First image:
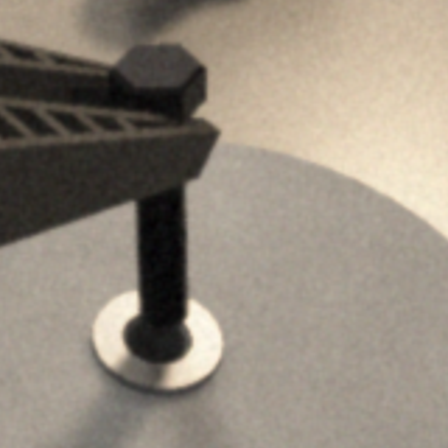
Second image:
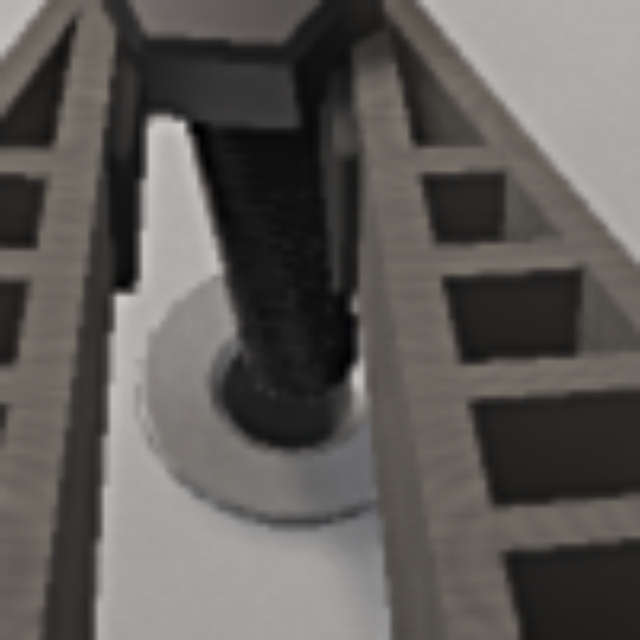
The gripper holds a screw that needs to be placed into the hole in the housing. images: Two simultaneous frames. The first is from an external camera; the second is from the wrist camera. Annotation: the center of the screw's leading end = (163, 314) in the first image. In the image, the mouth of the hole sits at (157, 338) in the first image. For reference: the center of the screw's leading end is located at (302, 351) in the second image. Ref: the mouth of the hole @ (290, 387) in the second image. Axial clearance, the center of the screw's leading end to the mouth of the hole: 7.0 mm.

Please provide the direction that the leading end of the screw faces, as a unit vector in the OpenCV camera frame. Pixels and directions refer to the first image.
[0.16, 0.79, 0.59]

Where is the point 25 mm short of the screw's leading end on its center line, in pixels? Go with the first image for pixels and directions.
(161, 216)

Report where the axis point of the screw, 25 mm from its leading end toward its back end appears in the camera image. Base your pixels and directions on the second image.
(277, 220)

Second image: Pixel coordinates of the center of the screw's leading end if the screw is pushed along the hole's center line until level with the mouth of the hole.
(289, 382)

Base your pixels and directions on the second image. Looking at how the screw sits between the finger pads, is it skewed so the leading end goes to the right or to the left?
Right

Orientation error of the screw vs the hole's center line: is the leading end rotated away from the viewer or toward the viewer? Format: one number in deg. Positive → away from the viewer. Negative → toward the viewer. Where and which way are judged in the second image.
+4

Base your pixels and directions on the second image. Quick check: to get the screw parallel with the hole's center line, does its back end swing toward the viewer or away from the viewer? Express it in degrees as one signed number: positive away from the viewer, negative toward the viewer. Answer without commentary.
+4

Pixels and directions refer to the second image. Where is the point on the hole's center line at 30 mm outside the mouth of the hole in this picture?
(349, 238)

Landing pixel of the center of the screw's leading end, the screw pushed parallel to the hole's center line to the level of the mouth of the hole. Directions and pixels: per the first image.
(159, 337)

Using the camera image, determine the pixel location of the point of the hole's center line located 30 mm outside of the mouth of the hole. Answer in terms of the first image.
(175, 240)
